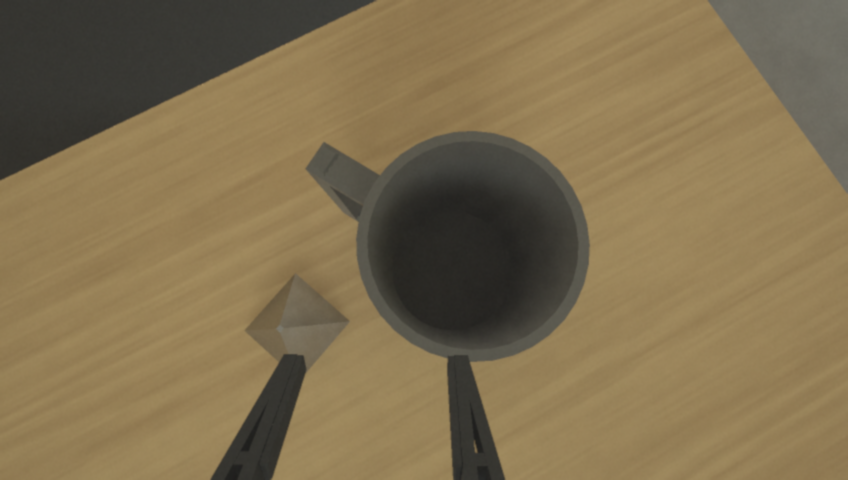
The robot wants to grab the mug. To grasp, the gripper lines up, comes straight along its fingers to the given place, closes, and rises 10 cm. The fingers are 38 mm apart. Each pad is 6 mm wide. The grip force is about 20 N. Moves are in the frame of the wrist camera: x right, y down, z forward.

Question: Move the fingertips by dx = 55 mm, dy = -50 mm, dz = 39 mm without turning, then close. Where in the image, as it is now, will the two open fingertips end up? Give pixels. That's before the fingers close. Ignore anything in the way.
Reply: (489, 192) and (593, 193)

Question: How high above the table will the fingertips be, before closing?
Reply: 86 mm

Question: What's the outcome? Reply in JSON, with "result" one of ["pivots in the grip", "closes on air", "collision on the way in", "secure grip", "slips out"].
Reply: {"result": "secure grip"}

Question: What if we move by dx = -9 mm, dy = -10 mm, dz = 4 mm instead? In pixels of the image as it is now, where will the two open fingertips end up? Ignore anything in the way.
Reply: (278, 322) and (415, 323)

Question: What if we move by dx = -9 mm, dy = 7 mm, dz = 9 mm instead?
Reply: (282, 377) and (413, 377)

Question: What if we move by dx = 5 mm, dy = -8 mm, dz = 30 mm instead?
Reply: (345, 311) and (457, 312)

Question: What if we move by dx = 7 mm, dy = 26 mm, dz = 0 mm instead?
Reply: (333, 456) and (474, 457)
